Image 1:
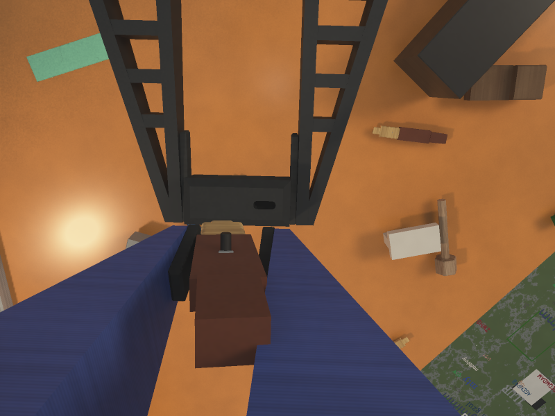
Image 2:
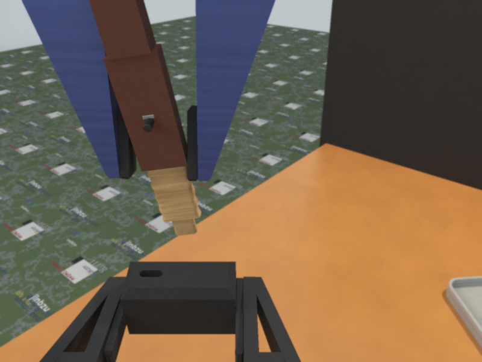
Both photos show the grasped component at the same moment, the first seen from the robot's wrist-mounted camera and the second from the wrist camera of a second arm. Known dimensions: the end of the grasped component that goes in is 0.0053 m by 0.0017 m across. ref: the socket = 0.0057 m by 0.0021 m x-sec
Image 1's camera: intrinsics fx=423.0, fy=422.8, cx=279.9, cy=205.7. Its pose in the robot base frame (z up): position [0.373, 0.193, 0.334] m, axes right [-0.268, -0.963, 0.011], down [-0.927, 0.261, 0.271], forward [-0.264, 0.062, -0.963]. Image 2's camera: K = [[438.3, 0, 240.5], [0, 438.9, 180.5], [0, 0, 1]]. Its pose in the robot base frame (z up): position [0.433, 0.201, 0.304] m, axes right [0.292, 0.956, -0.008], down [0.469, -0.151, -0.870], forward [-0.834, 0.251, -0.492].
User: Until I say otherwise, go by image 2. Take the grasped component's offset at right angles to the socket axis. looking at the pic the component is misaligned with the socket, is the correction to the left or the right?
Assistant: to the left
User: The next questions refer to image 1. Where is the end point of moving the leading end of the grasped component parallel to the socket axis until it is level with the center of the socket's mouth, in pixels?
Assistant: [227, 216]
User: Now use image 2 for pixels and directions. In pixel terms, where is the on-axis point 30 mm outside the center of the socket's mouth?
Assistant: [133, 176]
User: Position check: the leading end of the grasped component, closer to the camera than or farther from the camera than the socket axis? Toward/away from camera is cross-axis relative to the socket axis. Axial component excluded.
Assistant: farther
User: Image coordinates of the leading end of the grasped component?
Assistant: [186, 232]
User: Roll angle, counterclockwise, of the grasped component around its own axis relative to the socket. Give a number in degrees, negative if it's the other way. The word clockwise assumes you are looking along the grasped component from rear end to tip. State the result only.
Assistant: 0
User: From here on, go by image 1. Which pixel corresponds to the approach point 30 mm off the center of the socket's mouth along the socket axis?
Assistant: [259, 227]
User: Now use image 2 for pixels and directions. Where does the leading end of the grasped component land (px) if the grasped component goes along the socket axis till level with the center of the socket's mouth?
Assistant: [190, 264]
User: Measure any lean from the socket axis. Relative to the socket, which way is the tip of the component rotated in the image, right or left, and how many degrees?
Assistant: Right, 8 degrees
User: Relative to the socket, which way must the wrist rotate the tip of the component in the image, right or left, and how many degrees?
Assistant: Left, 8 degrees
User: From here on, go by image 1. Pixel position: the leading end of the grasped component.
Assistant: [221, 223]
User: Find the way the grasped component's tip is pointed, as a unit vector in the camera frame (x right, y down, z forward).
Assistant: [-0.15, -0.16, 0.97]
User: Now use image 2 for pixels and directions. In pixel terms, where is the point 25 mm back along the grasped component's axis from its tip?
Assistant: [159, 142]
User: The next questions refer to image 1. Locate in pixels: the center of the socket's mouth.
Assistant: [264, 205]
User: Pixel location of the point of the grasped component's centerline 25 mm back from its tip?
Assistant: [224, 253]
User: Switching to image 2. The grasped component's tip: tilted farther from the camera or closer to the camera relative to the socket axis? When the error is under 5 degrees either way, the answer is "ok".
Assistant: ok
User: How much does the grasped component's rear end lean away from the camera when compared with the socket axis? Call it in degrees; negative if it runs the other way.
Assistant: 3
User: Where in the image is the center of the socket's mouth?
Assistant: [151, 273]
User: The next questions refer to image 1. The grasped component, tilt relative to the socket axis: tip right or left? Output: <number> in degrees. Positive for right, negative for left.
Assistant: -9
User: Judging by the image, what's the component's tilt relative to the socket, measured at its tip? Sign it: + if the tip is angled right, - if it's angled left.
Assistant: -9°
